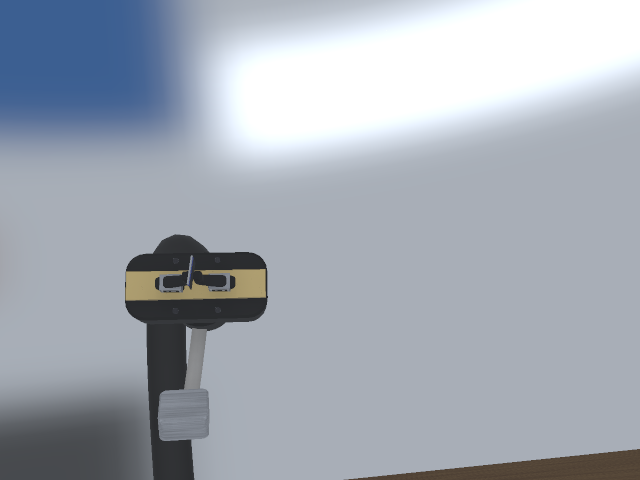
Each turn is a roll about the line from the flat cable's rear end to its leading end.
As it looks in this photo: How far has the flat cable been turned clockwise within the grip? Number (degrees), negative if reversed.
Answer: 8
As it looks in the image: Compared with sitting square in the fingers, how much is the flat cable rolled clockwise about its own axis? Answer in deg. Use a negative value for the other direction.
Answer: 8
